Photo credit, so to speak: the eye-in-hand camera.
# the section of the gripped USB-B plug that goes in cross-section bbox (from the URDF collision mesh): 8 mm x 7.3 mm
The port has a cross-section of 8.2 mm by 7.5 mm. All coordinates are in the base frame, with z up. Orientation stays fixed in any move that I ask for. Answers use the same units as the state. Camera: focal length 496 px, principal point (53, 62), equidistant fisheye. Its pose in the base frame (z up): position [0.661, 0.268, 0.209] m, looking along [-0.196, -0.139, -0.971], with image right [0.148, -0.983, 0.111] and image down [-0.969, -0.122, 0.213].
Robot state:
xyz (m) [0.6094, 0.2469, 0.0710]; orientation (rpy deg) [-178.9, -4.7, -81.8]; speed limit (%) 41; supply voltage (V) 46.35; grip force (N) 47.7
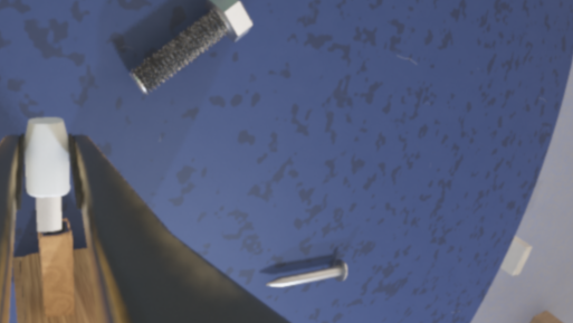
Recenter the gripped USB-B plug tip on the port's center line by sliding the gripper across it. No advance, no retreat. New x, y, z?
[0.6099, 0.2444, 0.0599]
